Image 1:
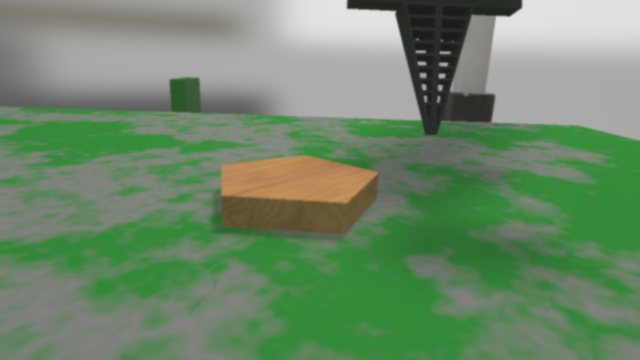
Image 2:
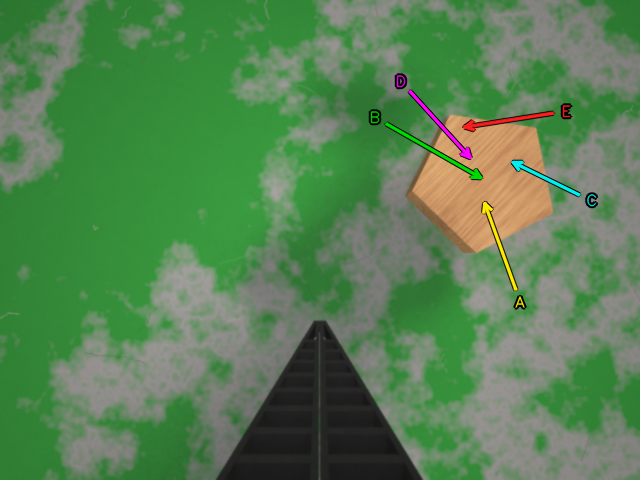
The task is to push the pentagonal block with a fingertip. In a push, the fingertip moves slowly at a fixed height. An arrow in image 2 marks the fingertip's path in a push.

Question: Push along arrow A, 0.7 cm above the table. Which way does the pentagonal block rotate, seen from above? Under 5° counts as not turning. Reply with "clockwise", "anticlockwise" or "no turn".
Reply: no turn
